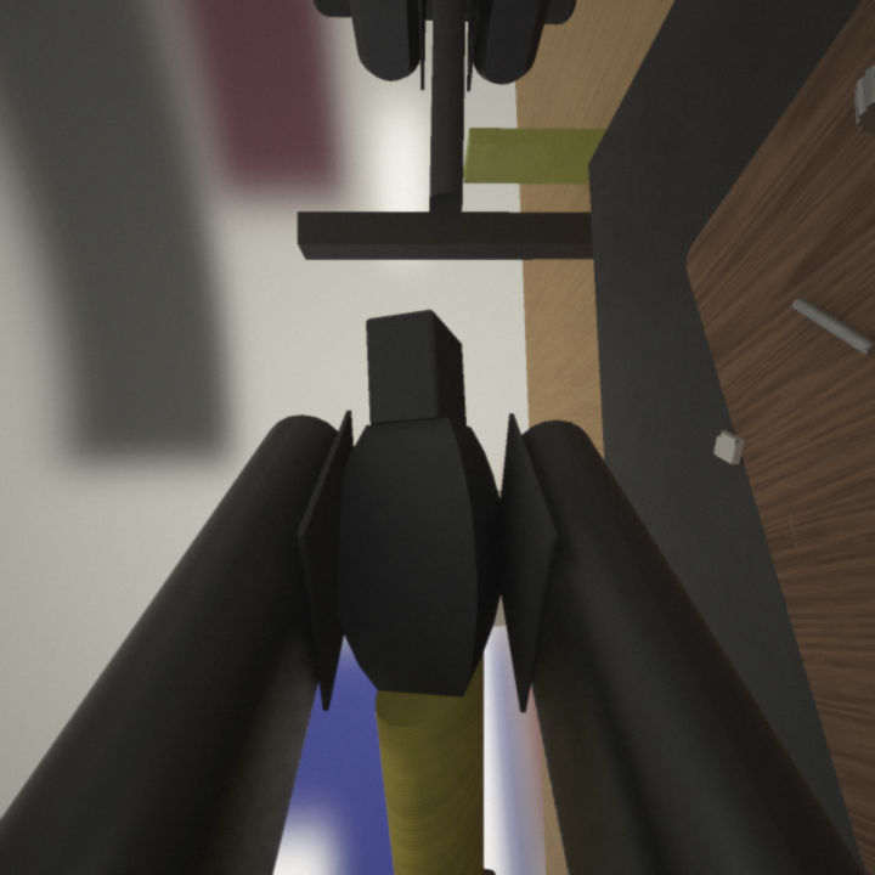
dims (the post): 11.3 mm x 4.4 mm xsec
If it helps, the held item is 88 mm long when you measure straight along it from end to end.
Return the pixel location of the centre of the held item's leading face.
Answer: (418, 331)

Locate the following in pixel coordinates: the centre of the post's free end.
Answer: (445, 217)

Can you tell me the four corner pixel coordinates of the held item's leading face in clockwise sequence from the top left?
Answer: (363, 318), (432, 307), (462, 342), (407, 349)

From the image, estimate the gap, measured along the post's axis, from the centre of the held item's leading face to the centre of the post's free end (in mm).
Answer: 16.8

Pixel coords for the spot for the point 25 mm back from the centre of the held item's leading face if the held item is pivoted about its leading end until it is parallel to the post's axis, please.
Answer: (414, 525)

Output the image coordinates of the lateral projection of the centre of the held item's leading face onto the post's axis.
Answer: (443, 336)

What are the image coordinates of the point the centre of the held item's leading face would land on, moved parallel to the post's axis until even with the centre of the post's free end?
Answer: (421, 208)

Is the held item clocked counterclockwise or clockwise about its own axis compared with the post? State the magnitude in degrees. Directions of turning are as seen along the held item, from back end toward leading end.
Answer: 17 deg counterclockwise

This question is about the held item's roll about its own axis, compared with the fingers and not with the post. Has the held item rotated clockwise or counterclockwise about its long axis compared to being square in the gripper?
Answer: Counterclockwise

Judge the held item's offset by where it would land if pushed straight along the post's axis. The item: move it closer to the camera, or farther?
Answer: Farther

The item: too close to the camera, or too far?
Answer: Too close

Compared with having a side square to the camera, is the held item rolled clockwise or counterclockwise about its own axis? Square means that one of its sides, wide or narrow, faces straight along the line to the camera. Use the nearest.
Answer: Counterclockwise

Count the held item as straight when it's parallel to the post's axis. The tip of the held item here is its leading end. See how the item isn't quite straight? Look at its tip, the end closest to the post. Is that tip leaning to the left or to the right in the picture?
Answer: Left

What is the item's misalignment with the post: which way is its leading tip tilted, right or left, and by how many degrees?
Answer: Left, 4 degrees
